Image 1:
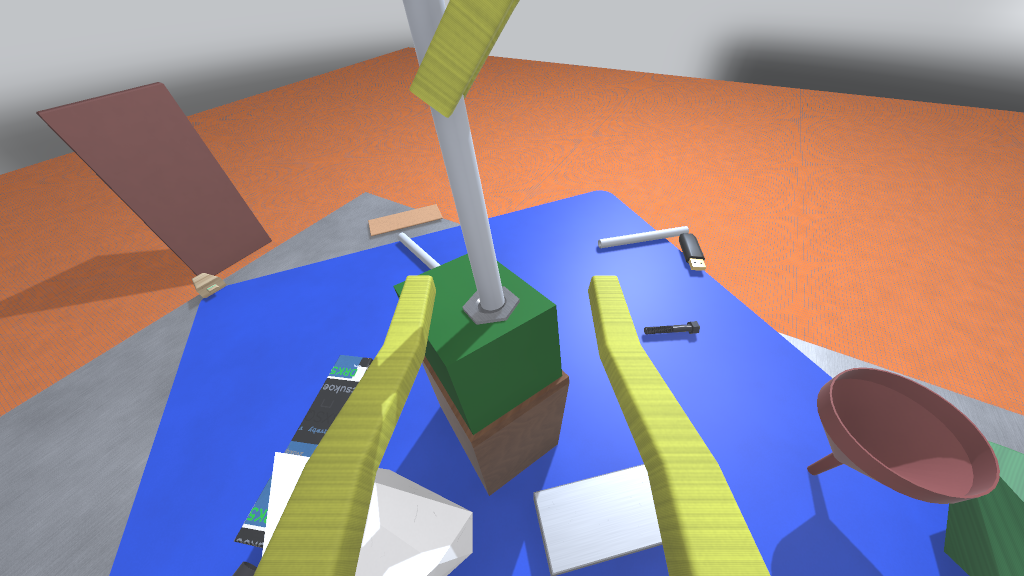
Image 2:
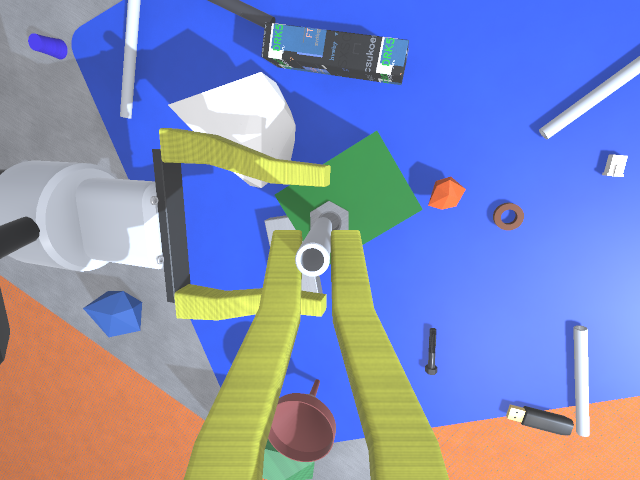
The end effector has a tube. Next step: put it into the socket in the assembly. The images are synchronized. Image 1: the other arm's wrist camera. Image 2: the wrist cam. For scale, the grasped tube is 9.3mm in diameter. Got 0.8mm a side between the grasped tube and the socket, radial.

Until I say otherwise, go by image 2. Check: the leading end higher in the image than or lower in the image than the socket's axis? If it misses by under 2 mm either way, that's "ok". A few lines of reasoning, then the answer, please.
Leading end at [323, 226], socket at [329, 222]
Gap along the axis ≈ 2.7 mm
Pushed straight in, it lands at [323, 225]
Its miss has a component of 2.7 px down in the image
Scale that way ≈ 1.89 px/mm
Offset = 2.7 / 1.89 = 1.4 mm
So: ok
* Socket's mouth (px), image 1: [490, 303]
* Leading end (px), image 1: [492, 302]
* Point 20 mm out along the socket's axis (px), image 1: [480, 260]
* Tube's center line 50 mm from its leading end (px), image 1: [463, 174]
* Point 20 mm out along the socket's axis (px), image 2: [328, 226]
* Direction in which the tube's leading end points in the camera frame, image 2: [0.05, -0.14, 0.99]
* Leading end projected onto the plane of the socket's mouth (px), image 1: [494, 307]
